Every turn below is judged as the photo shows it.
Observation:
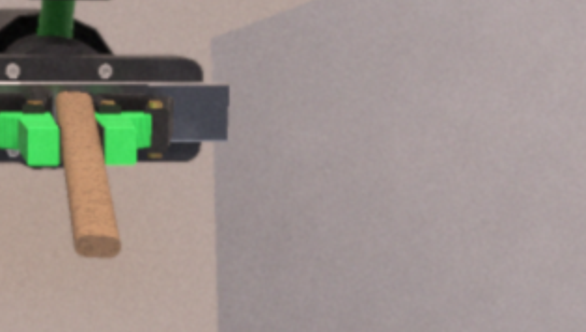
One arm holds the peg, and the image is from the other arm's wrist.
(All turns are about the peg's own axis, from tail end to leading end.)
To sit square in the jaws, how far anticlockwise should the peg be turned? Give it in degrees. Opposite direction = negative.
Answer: 4

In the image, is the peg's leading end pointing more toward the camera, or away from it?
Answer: toward
